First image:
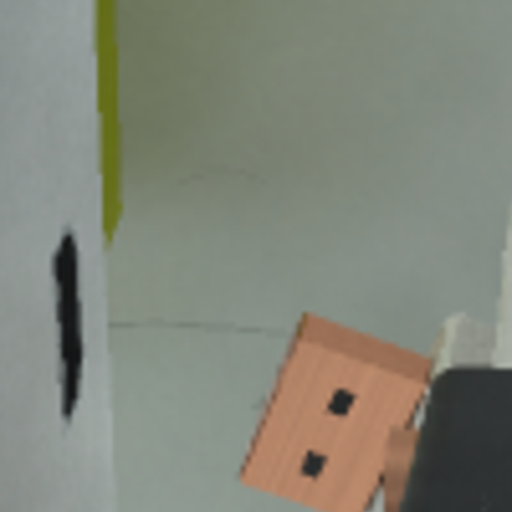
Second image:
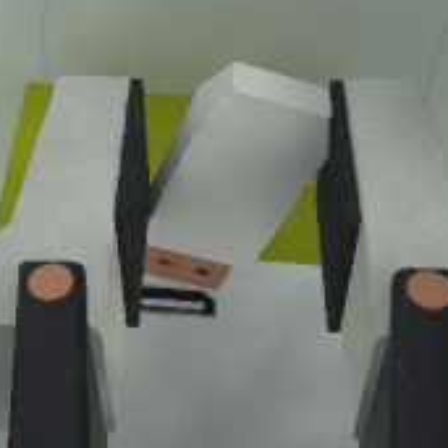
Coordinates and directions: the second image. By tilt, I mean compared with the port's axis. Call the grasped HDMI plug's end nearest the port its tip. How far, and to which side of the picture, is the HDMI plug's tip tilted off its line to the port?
14° to the left
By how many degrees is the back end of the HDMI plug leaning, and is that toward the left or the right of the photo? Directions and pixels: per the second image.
14°, toward the right.
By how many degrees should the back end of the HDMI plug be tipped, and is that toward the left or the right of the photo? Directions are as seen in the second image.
14°, toward the left.
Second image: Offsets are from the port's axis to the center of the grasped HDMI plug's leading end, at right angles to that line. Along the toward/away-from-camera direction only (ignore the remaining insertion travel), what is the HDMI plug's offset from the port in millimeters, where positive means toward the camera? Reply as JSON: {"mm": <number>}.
{"mm": 4.3}
